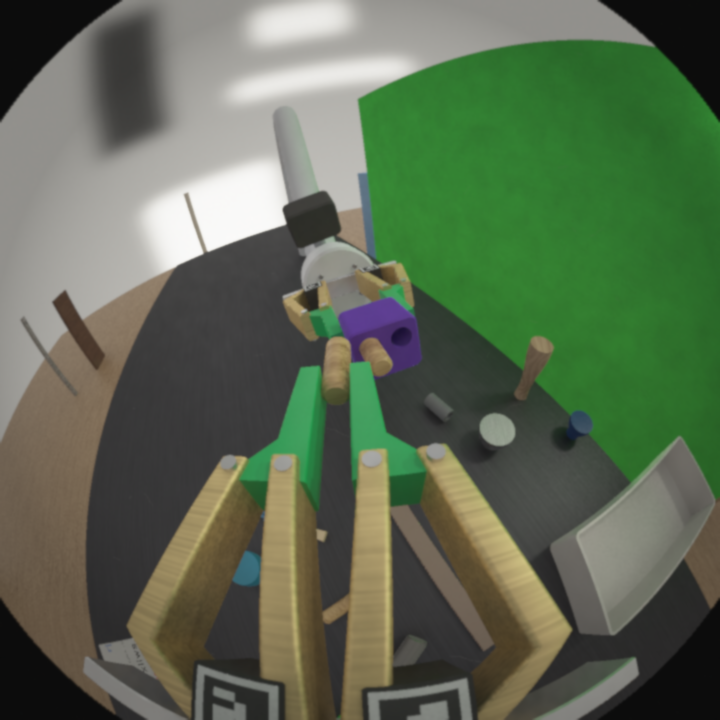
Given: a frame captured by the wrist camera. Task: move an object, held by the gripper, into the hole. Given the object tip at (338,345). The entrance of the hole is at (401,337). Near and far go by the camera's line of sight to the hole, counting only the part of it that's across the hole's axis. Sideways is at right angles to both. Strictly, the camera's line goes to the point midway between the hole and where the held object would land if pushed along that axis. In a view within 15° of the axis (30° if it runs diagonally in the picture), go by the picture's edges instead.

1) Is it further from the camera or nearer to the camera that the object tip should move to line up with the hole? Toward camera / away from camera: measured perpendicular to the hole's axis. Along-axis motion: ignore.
Further
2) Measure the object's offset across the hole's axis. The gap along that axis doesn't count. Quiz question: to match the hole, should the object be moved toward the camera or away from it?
Away from it
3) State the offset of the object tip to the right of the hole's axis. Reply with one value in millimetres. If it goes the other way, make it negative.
-28.2
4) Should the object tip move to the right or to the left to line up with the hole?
Right
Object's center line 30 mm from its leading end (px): (336,387)
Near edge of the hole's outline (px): (397,328)
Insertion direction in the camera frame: [-0.24, -0.50, 0.83]
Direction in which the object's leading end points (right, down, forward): [-0.04, -0.55, 0.84]
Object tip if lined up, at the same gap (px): (407,344)
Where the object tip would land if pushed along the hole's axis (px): (335,338)
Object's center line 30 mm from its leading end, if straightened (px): (352,383)
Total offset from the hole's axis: 34.4 mm
